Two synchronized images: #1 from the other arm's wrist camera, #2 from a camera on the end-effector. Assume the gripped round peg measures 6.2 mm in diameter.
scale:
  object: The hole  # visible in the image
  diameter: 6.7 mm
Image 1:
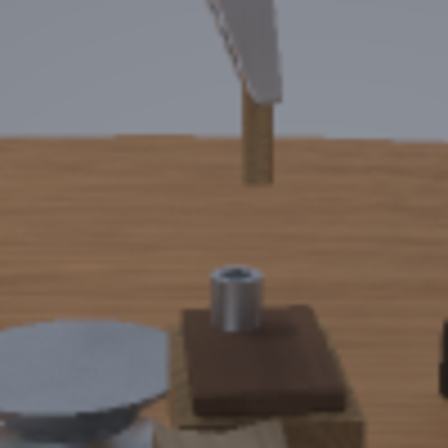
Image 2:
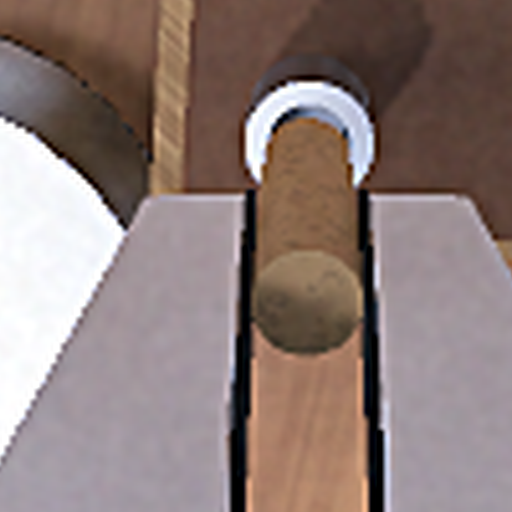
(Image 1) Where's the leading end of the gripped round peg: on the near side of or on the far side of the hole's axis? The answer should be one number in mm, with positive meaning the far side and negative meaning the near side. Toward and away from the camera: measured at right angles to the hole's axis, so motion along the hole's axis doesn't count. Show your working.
Image 1: tip at (256, 182), hole at (236, 274)
Image 2: tip at (307, 160), hole at (309, 144)
Let g be the gap along the axis, d the offset away from image 1's camera, and s the offset to the right in image 1
s ≈ 3.9 mm
In image 1 it looks 18.3 mm out along the axis: 0.95 g + 0.31 d = 18.3
In image 2 it looks -0.2 mm across the axis (right is positive): -0.99 d + 0.17 s = -0.2
Solving: g = 19.0 mm, d = 0.9 mm
=> 0.9
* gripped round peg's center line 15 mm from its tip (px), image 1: (257, 109)
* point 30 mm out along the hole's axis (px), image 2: (309, 266)
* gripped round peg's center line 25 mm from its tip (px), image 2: (307, 281)
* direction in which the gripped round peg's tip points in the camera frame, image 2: [0.00, -0.16, 0.99]
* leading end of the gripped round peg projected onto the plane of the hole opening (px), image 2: (307, 96)
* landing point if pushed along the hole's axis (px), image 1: (255, 273)
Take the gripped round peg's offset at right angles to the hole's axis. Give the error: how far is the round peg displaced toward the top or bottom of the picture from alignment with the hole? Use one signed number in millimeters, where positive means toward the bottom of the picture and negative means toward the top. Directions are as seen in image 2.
-4.0 mm
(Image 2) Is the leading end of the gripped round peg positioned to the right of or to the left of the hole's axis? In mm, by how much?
left, 0.2 mm
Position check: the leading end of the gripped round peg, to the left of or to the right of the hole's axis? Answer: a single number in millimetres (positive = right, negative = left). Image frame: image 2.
-0.2
